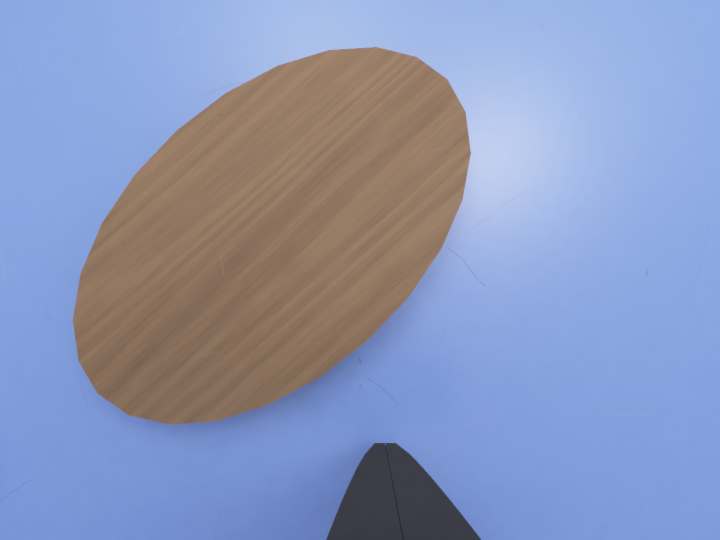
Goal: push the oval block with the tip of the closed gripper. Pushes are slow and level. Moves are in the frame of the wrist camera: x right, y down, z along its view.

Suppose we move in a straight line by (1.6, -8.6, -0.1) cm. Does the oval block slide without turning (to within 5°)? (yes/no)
no

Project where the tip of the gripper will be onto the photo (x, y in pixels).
(435, 201)
